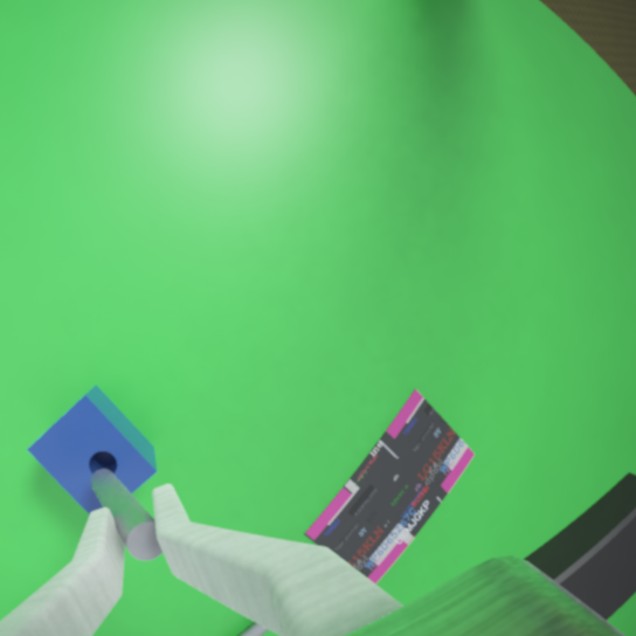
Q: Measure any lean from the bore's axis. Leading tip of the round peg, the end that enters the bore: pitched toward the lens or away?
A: Away

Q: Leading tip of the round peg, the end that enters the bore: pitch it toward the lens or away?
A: Toward the lens

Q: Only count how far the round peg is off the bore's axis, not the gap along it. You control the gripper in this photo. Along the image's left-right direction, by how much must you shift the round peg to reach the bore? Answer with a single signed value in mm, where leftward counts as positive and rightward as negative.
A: +1.6 mm

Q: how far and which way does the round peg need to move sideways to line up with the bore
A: 1.6 mm left

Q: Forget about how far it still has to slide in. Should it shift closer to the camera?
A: Yes

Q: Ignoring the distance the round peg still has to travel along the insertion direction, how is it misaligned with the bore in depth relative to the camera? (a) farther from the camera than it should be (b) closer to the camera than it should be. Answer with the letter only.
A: a

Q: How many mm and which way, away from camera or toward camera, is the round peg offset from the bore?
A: 2.2 mm away from the camera.

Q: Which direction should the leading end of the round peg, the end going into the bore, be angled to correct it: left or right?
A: right

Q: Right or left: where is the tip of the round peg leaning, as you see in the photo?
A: left
